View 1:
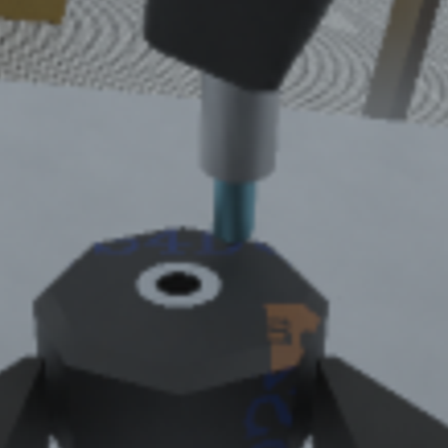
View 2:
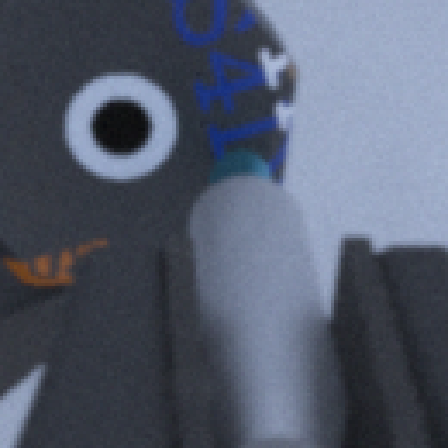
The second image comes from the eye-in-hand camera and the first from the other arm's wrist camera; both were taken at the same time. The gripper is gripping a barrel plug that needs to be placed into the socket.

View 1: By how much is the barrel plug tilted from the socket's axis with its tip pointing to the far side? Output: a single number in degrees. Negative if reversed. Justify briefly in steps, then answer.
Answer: If it were straight, the barrel plug would be seen about 61° from end-on
It's seen about 57° from end-on
Its tail end leans 61 - 57 = 4° to the near side, so its tip points to the far side
So: 4
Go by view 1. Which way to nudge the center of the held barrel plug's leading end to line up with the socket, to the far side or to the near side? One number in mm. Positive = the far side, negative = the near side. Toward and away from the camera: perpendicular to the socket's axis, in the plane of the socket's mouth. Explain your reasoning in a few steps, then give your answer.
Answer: View 1: tip at [232, 236], socket at [178, 284]
View 2: tip at [239, 173], socket at [121, 127]
Let g be the gap along the axis, d the offset away from view 1's camera, and s the offset to the right in view 1
s ≈ 6.9 mm
In view 1 it looks 6.3 mm out along the axis: 0.85 g + 0.52 d - 0.02 s = 6.3
In view 2 it looks 11.0 mm across the axis (right is positive): 0.97 d + 0.23 s = 11.0
Solving: g = 1.6 mm, d = 9.7 mm
So: -9.7
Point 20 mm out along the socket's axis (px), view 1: [178, 136]
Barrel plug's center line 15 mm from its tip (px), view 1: [238, 135]
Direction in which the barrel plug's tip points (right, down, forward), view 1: [-0.02, 0.85, 0.53]
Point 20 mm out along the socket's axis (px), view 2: [124, 215]
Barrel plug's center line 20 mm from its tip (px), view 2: [253, 283]
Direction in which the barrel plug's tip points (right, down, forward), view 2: [0.06, -0.27, 0.96]
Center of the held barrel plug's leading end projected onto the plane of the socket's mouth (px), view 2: [237, 167]
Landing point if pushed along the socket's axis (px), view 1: [232, 247]
